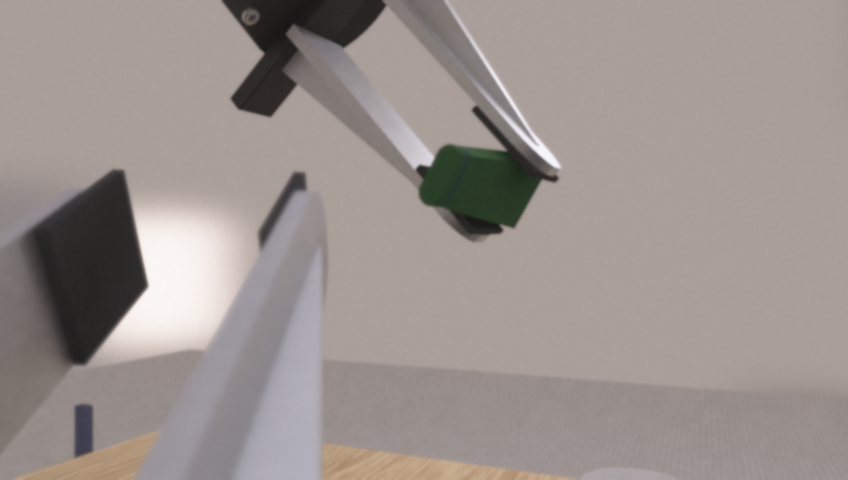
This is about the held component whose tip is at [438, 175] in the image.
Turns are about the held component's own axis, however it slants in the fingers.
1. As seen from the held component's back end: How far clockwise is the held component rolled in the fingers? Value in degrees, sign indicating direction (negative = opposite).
18
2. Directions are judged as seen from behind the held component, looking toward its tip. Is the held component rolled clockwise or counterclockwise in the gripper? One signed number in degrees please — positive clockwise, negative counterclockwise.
18
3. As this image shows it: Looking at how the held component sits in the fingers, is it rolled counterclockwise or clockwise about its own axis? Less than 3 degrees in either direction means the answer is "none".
Counterclockwise
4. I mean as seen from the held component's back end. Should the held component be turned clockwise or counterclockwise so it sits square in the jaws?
Counterclockwise
